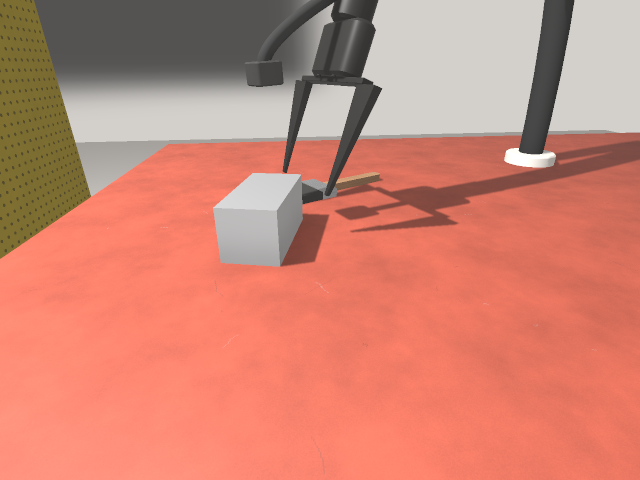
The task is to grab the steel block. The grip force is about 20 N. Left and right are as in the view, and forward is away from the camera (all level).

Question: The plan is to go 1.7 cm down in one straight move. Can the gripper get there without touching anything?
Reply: Yes.
